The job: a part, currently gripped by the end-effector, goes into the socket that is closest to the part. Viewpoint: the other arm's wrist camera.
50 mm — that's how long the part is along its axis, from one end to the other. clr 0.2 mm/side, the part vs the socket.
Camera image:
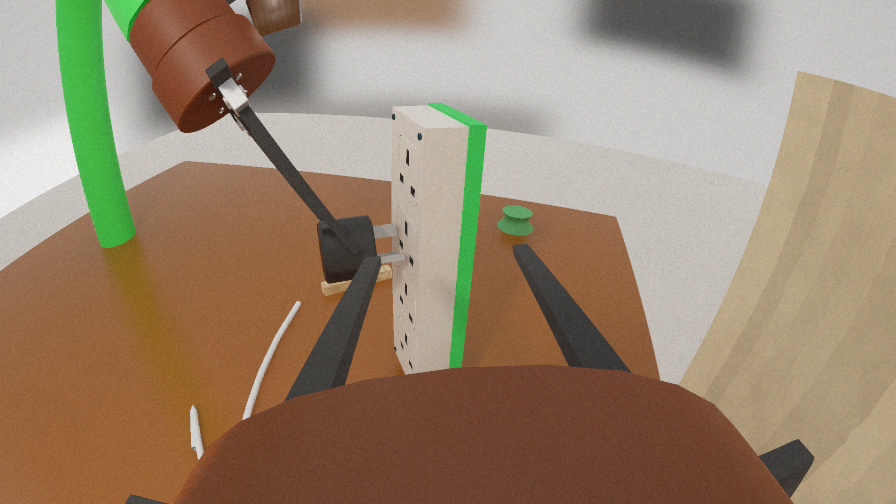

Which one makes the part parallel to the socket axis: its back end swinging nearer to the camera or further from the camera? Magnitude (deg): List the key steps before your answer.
If it were straight, the part would be seen about 76° from end-on
It's seen about 77° from end-on
Its back end leans 77 - 76 = 1° further from the camera, so its leading end points nearer to the camera
=> 1° nearer

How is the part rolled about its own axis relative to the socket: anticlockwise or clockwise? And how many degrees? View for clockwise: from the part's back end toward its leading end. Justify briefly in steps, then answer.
Across its leading end, its midline runs from (395, 223) to (400, 258)
Matched to the socket, that would run from (398, 224) to (398, 256)
So it's rolled about 27° anticlockwise
=> 27° anticlockwise

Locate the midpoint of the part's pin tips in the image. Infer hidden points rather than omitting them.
(398, 240)

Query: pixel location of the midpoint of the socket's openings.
(406, 239)

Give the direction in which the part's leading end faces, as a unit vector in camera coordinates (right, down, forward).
[0.93, -0.15, 0.34]

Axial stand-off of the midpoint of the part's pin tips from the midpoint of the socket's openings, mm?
3.4 mm

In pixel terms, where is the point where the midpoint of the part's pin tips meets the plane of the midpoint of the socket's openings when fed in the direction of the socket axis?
(403, 240)

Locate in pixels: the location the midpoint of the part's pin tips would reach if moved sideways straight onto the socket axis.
(401, 240)
